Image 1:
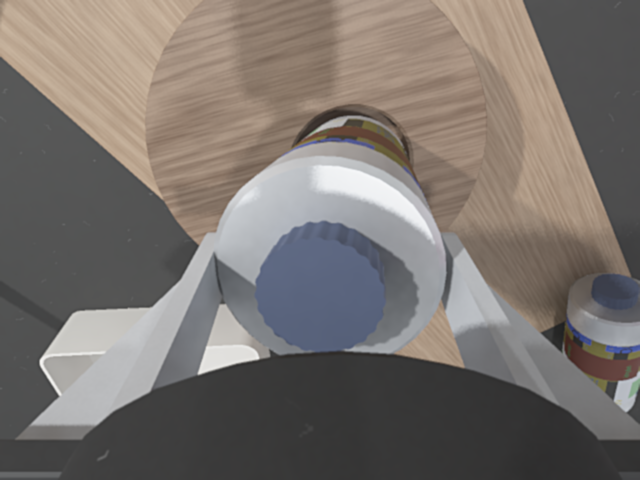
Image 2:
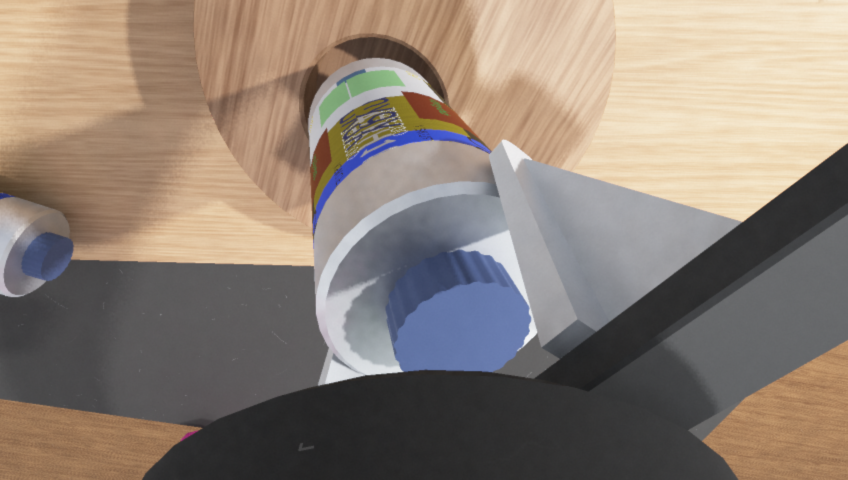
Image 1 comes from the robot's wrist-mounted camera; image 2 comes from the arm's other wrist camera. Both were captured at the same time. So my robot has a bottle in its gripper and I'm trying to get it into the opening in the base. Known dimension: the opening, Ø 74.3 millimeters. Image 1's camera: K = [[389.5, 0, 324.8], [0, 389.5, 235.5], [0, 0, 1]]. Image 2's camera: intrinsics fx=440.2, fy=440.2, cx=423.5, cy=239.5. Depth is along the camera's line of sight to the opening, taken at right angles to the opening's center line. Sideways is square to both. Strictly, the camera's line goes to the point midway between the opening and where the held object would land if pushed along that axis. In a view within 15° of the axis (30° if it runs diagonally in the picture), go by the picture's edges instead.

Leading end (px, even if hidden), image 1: x=352, y=173
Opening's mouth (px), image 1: x=351, y=168
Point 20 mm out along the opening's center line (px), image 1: x=354, y=182
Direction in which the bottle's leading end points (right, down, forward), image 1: [0.12, -0.36, 0.92]
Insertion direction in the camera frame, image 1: [-0.04, -0.54, 0.84]
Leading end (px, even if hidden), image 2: x=376, y=127
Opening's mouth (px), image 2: x=374, y=115
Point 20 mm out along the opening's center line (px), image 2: x=369, y=129
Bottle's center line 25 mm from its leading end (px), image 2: x=384, y=145
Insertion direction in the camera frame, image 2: [0.03, -0.56, 0.83]
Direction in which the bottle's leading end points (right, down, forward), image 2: [-0.23, -0.54, 0.81]
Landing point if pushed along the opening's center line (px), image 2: x=379, y=117
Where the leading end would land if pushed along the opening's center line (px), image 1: x=350, y=164

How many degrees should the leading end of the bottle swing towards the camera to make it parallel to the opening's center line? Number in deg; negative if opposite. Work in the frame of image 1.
14

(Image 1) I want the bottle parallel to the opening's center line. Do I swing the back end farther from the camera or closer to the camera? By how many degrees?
14° farther

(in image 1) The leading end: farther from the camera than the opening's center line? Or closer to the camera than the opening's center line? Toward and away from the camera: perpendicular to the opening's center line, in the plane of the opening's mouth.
Closer

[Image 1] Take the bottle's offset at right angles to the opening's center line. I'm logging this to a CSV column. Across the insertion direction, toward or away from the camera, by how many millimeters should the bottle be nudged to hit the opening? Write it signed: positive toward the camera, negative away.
-2.9

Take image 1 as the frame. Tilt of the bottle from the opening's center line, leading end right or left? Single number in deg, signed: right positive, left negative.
6
